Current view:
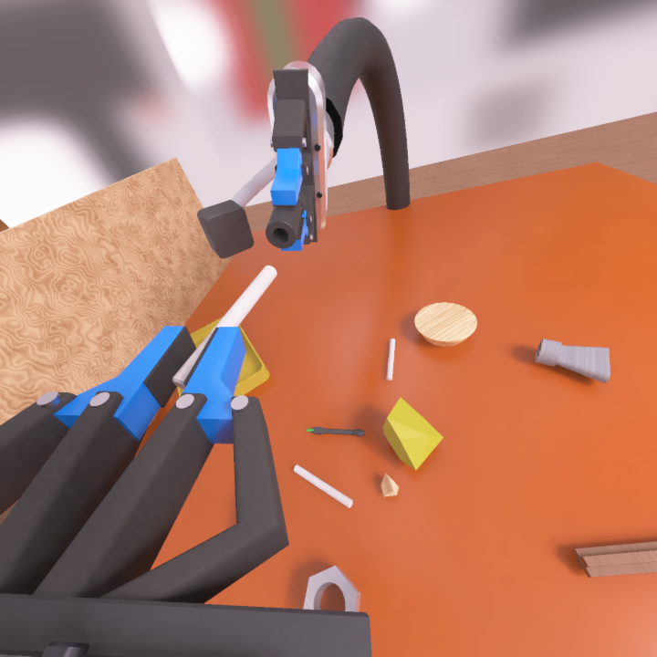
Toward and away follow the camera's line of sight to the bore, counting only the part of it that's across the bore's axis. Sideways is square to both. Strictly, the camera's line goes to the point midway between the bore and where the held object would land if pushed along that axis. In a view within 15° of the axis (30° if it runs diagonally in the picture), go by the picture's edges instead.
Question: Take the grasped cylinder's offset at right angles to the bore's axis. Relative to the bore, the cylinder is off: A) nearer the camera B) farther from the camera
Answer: B

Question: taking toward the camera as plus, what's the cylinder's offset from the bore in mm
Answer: -7 mm

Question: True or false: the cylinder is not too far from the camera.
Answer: False

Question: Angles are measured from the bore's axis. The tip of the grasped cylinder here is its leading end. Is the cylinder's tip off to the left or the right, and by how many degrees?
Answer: The right, 16°

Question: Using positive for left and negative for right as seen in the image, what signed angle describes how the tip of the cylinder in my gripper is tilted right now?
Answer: -16°
